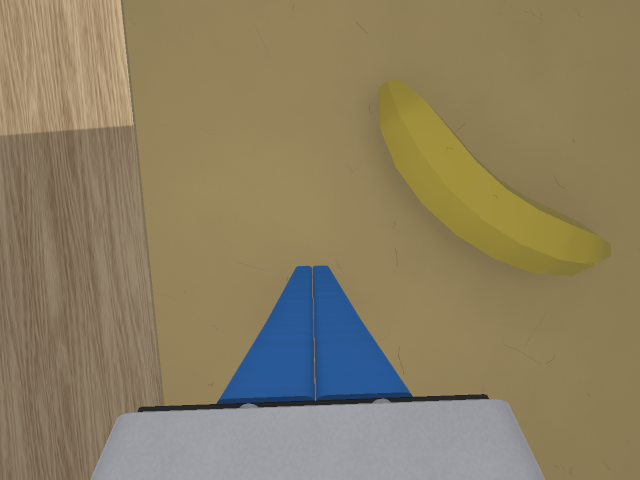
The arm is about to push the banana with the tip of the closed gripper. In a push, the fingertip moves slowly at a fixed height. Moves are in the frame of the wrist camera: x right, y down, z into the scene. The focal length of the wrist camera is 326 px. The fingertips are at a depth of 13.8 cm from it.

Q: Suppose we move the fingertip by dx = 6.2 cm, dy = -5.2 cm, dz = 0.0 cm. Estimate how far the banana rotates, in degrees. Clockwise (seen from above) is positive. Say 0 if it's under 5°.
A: 28

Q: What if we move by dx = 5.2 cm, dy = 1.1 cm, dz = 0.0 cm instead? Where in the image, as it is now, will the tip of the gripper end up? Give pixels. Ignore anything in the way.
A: (435, 297)
